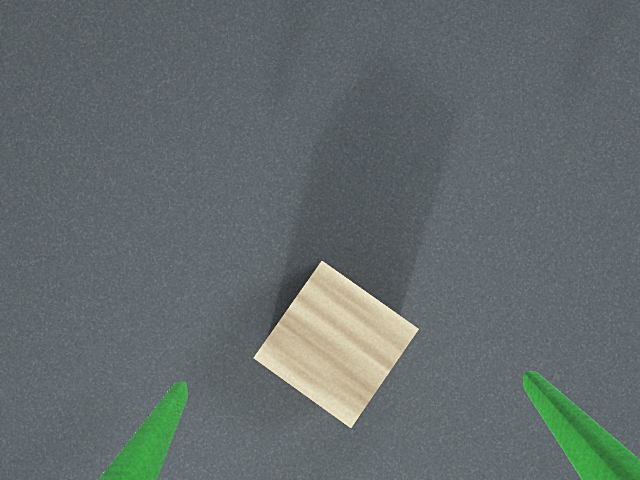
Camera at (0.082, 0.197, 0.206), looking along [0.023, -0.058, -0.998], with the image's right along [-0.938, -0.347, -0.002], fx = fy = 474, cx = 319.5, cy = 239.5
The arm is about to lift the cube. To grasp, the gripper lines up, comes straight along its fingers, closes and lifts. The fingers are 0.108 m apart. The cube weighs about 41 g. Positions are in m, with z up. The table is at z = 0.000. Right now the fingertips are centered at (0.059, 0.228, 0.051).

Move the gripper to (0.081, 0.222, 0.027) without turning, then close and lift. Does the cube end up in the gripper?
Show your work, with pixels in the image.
Open fingertips: (156, 336) and (444, 327)
Their height above the table: 0.027 m
Way in: clear.
The fingers overlap it by 0.017 m from their tips.
Width at the pads: 0.055 m
Once gripped, the pads press on it about 10° from head-on.
Weight: about 41 g
Center of mass: (334, 335)
The pads can hold that.
Answer: Yes.

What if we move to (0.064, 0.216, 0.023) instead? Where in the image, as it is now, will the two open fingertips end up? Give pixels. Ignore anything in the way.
(208, 335) and (490, 327)

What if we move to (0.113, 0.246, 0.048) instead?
(19, 380) and (347, 371)
